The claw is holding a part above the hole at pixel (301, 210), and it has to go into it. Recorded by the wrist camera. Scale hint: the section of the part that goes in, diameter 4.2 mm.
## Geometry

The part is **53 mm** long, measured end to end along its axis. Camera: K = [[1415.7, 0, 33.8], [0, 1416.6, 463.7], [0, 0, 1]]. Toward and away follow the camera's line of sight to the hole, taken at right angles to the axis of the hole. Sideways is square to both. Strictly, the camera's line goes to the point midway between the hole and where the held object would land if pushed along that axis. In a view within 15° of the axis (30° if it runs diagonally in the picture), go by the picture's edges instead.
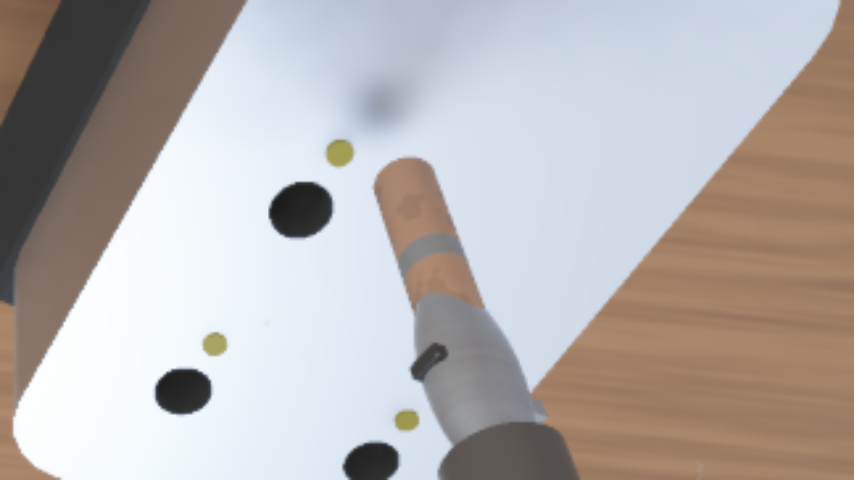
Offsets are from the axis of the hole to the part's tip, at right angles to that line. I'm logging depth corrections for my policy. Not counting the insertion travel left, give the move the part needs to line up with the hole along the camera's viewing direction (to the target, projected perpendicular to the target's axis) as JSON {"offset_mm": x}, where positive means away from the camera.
{"offset_mm": 2.3}
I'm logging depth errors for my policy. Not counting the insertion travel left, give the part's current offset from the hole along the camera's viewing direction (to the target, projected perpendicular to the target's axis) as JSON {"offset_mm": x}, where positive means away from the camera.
{"offset_mm": -2.3}
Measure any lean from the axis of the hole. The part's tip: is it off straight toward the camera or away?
Toward, by 12°.
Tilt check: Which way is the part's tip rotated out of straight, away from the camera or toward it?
The tip is rotated 12° toward the camera.
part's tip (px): [403, 180]
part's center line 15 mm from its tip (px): [457, 335]
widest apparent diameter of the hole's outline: 66 px
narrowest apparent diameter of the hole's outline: 56 px
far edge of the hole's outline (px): [311, 236]
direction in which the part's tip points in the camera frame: [-0.06, -0.77, 0.64]
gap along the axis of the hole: 5.4 mm
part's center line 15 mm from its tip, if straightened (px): [455, 297]
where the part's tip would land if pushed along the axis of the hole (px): [387, 144]
